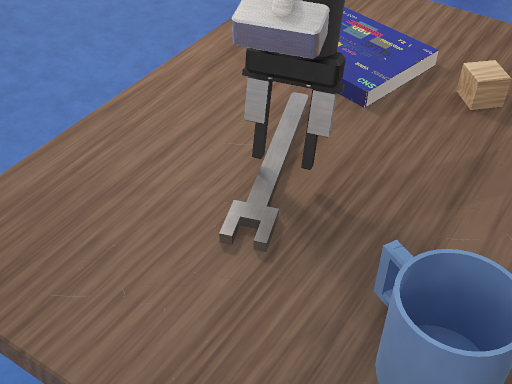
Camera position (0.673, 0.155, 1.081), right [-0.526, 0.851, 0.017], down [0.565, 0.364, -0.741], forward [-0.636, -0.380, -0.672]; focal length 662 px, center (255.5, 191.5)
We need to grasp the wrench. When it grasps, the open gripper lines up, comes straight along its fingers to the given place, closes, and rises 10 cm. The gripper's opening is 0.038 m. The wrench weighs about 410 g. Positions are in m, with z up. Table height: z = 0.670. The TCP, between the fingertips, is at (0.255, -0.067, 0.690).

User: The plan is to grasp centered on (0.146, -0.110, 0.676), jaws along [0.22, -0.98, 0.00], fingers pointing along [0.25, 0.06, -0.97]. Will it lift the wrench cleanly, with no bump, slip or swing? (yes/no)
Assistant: no
